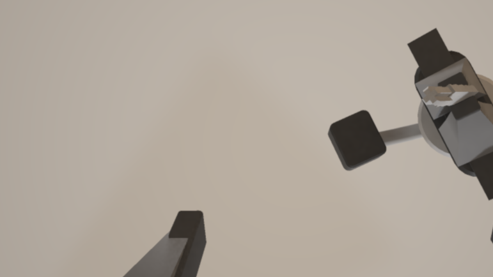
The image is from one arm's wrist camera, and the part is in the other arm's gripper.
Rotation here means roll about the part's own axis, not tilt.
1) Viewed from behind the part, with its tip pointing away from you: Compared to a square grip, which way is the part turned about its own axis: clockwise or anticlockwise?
clockwise
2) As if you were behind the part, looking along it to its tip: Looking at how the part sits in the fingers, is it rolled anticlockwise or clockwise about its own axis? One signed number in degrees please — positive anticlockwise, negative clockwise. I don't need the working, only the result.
-10.5
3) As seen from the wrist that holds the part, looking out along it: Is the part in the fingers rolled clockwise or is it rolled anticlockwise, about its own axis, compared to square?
clockwise
